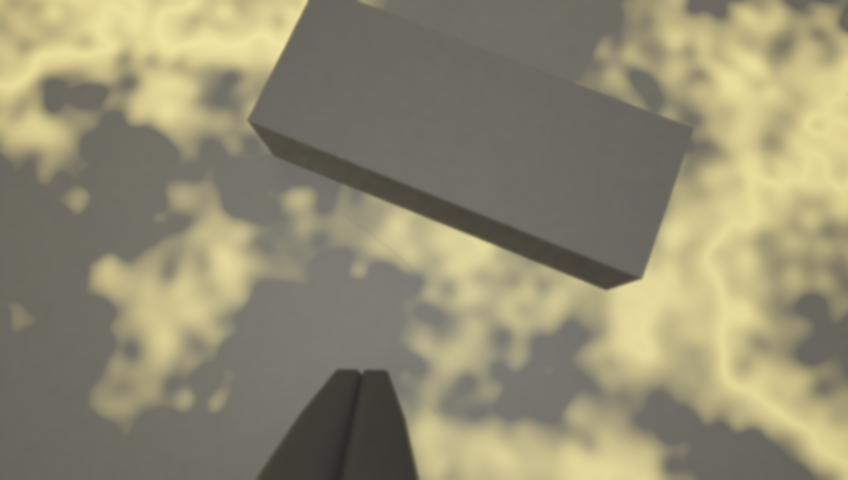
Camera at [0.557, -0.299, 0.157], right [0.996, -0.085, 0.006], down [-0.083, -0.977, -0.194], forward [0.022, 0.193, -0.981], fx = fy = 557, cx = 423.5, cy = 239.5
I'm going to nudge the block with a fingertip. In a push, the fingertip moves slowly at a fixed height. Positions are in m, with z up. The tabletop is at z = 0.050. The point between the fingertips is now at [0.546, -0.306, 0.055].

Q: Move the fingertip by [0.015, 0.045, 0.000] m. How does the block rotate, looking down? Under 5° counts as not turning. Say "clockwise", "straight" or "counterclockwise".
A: clockwise

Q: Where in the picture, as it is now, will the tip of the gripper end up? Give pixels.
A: [425, 150]

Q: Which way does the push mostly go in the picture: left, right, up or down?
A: up

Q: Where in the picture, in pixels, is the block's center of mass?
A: [466, 143]

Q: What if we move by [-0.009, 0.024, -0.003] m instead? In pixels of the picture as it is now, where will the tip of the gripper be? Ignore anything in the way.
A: [309, 269]
